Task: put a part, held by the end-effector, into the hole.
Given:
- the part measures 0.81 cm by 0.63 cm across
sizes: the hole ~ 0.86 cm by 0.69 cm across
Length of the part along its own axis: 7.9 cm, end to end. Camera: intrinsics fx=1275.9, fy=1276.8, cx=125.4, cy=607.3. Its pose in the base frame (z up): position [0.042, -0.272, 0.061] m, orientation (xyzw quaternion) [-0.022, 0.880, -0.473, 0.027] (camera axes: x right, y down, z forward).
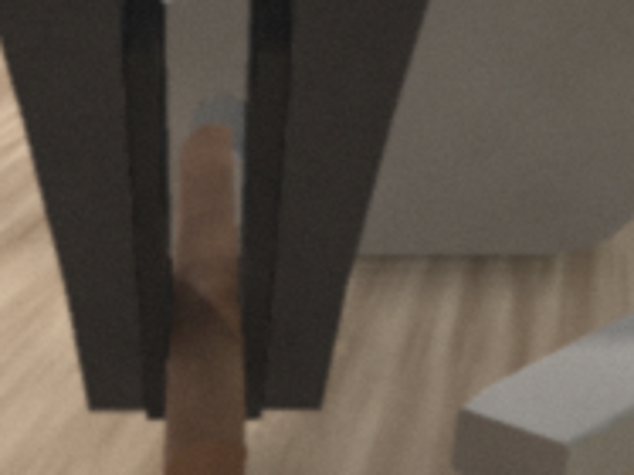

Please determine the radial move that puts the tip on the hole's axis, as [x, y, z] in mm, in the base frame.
[-1.5, 0.0, 0.5]

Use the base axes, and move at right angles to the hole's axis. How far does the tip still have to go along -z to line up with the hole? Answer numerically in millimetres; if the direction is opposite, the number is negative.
-0.5

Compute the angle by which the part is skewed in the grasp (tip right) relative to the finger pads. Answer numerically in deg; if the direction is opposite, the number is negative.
0

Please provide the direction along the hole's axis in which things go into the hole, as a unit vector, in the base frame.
[0.00, -1.00, 0.00]

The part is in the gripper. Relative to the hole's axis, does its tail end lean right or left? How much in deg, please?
1° right

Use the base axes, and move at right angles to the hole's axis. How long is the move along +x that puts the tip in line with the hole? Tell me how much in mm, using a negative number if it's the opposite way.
-1.5

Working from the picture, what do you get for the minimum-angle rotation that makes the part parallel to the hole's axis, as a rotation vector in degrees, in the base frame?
[3, 0, -1]

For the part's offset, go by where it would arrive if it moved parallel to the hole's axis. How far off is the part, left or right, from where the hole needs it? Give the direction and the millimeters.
1.4 mm left

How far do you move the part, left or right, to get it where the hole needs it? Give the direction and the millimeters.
1.4 mm right
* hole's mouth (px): [224, 129]
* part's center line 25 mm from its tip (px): [213, 228]
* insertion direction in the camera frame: [0.06, -0.55, 0.83]
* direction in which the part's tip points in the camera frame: [0.05, -0.60, 0.80]

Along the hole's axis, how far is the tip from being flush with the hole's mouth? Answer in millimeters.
Hard to tell from nearly end-on: roughly 2 to 21 mm. A look from the side would help.
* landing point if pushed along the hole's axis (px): [213, 133]
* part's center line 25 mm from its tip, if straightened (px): [211, 216]
